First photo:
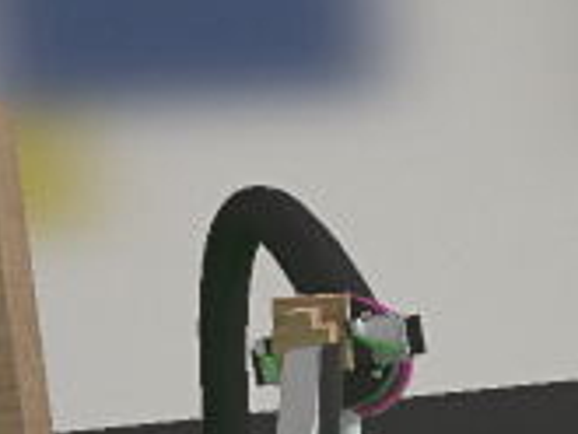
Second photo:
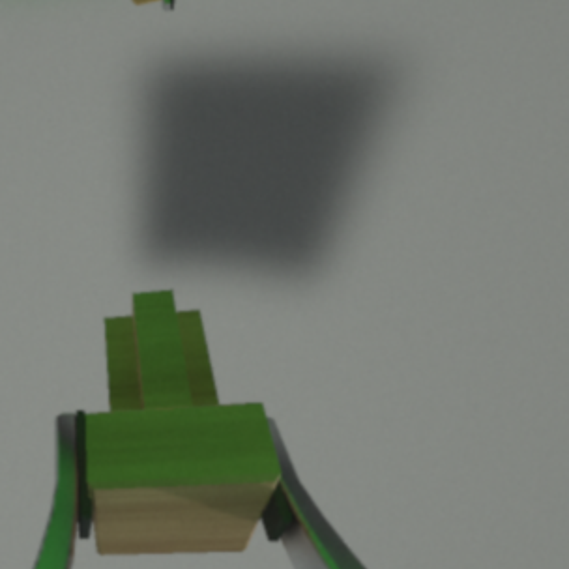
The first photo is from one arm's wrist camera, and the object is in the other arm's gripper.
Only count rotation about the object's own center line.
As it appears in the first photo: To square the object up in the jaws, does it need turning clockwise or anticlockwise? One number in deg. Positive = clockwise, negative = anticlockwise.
-8

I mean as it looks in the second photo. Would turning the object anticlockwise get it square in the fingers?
no
